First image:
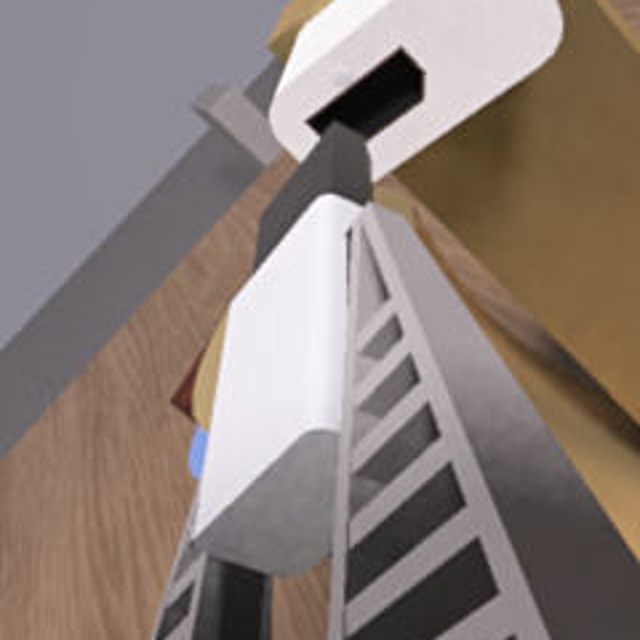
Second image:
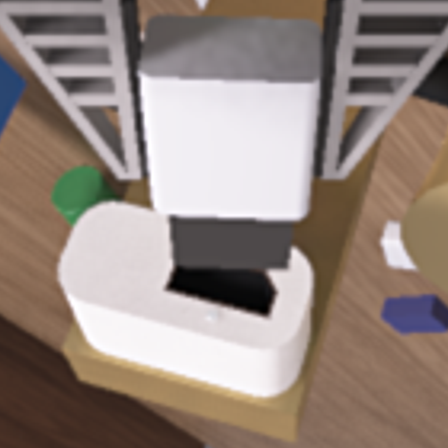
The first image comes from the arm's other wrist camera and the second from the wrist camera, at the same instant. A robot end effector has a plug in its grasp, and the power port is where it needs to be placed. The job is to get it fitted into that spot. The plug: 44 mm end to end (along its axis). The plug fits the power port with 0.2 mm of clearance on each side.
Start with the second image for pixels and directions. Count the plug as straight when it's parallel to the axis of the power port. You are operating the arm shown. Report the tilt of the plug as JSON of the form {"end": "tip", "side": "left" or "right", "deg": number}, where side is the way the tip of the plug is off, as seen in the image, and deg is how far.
{"end": "tip", "side": "left", "deg": 3.7}
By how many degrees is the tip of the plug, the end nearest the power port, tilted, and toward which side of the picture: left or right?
3.7° to the left
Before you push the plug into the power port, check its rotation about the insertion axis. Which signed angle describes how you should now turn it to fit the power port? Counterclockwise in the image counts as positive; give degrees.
-14.6°
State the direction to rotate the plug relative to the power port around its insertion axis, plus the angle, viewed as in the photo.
clockwise, 14.6°
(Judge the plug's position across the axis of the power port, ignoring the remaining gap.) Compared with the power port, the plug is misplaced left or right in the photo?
Right
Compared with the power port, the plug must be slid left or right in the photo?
Left
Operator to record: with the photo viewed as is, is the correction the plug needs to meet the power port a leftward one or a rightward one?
Leftward
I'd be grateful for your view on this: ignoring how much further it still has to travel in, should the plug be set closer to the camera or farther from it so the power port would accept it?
farther
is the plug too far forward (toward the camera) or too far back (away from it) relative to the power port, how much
too far forward, 4.4 mm
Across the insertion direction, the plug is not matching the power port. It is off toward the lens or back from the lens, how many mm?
Toward the lens, 4.4 mm.
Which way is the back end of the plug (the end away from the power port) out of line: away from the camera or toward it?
Away from the camera
